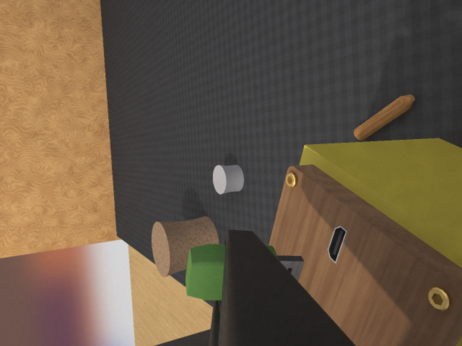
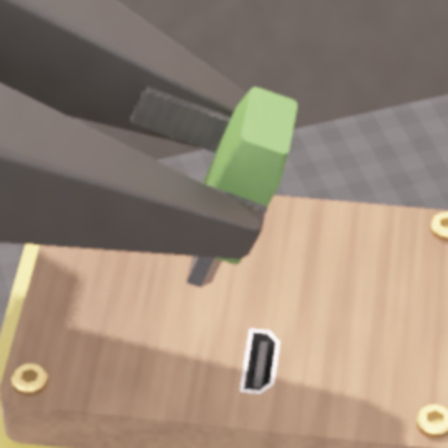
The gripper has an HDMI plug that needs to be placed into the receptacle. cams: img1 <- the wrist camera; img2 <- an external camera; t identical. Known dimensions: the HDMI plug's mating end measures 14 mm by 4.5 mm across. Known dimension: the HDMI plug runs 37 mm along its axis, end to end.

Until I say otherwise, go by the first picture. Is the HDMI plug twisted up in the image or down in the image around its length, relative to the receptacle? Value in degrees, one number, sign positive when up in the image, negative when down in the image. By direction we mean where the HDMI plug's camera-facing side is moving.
-1.3

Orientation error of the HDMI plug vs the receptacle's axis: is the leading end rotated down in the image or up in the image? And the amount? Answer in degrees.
down, 12.9 degrees
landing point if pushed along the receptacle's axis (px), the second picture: (206, 357)
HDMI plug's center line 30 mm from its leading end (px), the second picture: (256, 146)
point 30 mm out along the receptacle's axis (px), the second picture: (262, 250)
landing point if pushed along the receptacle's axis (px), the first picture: (355, 258)

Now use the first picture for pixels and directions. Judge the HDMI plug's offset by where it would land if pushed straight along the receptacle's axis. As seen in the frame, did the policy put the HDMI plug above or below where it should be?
Below
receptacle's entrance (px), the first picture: (336, 243)
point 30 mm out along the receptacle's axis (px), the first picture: (272, 257)

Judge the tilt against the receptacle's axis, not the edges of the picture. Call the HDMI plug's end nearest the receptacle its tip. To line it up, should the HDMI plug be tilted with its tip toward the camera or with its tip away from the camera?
Tilt it 12.8° with its tip away from the camera.

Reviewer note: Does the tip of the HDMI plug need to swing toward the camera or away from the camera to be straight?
The tip needs to swing 12.8° away from the camera.
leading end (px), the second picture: (204, 259)
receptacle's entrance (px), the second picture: (260, 361)
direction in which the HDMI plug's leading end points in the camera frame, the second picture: [-0.27, 0.66, 0.71]

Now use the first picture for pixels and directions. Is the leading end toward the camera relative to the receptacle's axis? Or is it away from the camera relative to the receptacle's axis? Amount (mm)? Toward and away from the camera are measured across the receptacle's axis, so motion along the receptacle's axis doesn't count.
toward, 7 mm

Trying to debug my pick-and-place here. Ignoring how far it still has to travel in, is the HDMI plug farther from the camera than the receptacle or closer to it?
Closer
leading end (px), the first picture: (297, 273)

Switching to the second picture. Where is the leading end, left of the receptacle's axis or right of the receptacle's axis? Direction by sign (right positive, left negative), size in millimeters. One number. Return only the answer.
-10
